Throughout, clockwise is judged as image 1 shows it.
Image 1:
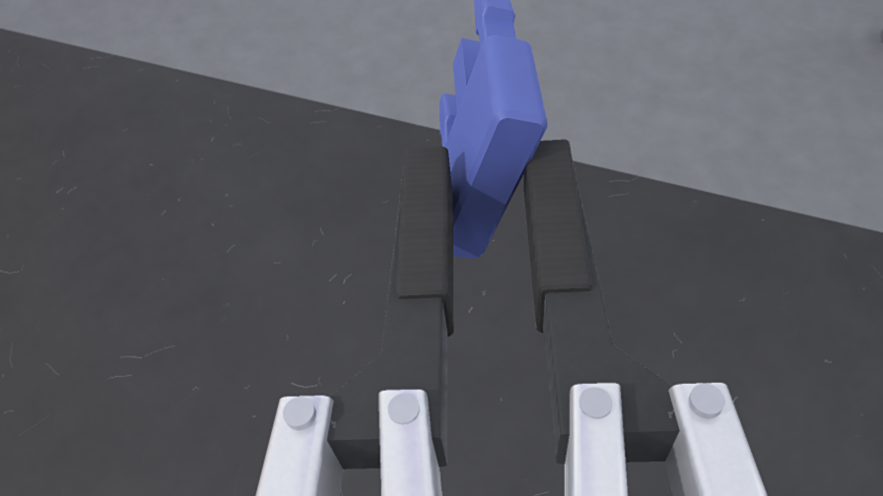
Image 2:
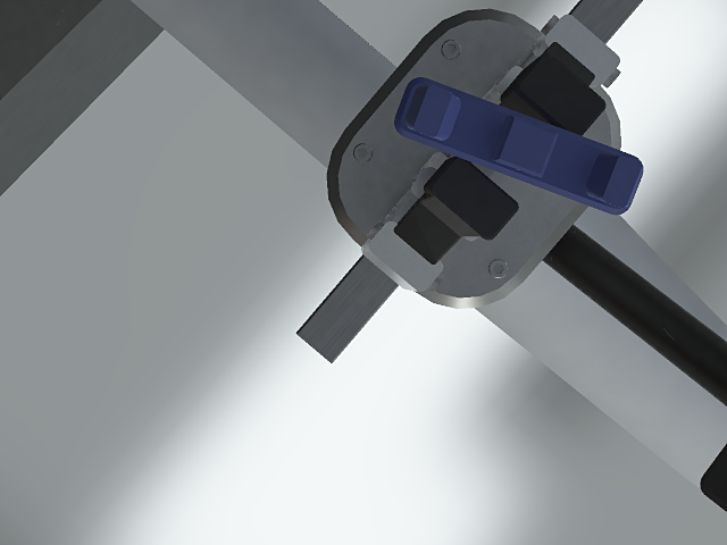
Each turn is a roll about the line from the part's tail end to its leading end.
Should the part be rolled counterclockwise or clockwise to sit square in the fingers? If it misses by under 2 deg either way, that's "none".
Counterclockwise
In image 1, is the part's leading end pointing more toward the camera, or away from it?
Away
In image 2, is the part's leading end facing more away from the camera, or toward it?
Toward
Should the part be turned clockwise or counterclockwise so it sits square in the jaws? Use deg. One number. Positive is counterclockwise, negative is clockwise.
20
